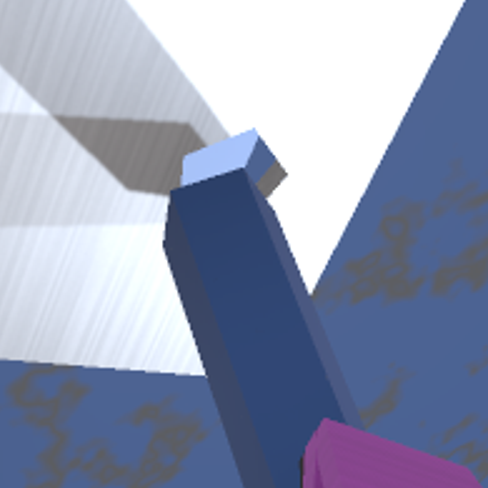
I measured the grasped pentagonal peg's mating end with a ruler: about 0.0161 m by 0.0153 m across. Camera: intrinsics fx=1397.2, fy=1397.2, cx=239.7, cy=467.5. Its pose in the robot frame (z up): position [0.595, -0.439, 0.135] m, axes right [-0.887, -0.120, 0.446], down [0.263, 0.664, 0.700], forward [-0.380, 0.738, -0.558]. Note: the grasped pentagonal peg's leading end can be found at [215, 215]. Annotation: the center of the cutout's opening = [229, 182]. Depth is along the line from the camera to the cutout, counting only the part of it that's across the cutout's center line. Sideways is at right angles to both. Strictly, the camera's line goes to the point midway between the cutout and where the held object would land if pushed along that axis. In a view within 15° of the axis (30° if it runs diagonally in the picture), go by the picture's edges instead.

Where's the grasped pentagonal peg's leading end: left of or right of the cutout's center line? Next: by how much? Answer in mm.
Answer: left, 4 mm
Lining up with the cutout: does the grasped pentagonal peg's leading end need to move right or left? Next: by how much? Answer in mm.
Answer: right, 4 mm
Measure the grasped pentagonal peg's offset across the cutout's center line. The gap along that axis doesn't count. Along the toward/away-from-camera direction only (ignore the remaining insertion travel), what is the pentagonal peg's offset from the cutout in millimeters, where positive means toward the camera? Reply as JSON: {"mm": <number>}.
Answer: {"mm": 3}
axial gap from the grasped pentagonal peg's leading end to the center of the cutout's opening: 8 mm
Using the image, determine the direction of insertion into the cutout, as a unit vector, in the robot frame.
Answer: [-0.12, 0.04, -0.99]
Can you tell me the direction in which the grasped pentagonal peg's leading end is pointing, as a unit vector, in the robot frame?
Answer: [-0.19, -0.07, -0.98]
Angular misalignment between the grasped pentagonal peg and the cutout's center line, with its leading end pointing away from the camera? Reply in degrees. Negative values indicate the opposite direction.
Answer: -3.2
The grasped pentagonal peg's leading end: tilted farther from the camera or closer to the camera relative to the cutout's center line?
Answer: closer
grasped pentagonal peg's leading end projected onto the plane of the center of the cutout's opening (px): [197, 182]
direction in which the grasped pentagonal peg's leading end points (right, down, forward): [-0.26, -0.78, 0.57]
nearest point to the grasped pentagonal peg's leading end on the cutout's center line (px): [248, 214]
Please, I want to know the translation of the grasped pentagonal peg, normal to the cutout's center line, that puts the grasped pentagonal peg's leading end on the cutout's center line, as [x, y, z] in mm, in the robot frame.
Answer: [-4.8, 0.5, 0.6]
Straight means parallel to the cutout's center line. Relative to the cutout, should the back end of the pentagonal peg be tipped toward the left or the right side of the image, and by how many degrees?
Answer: Toward the right side, 6.3 degrees
